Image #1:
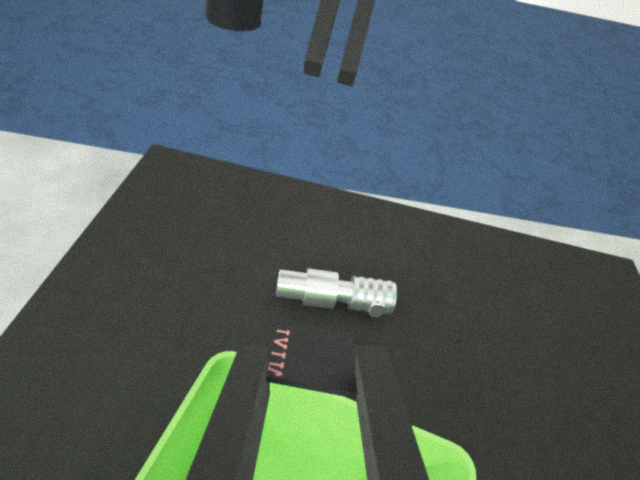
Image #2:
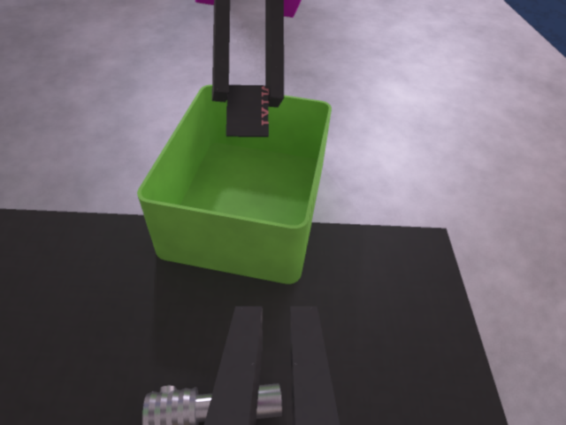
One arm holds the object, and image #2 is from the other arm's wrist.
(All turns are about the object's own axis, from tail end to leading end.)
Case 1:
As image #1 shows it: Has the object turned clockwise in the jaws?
yes
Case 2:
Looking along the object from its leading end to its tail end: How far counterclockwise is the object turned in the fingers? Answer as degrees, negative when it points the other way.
12
